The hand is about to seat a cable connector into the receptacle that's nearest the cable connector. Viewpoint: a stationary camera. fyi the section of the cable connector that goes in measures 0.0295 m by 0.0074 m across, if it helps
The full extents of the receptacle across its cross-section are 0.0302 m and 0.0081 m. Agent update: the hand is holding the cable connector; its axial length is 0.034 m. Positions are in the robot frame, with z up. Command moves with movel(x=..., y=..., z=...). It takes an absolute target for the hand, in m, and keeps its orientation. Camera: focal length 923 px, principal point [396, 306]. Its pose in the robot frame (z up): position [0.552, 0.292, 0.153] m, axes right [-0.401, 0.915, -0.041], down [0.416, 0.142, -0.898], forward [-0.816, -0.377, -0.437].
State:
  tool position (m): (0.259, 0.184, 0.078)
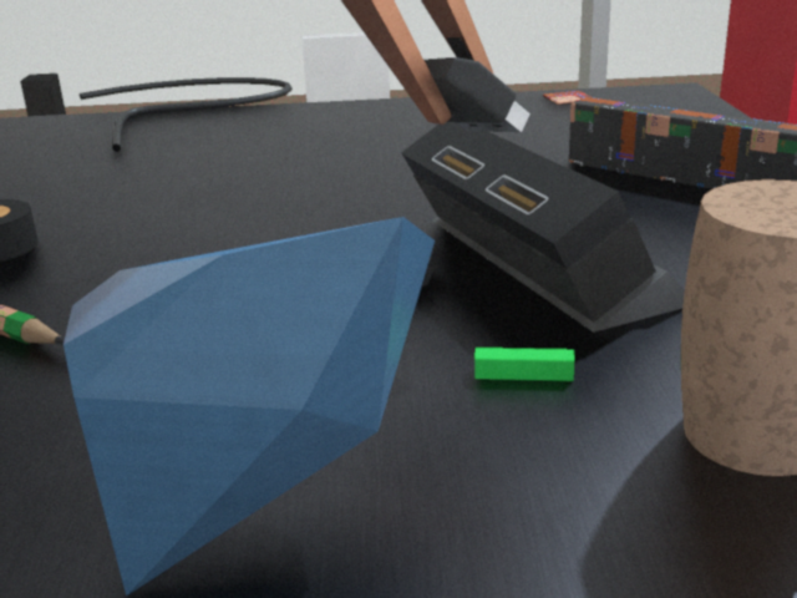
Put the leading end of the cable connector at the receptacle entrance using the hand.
movel(x=0.254, y=0.189, z=0.050)
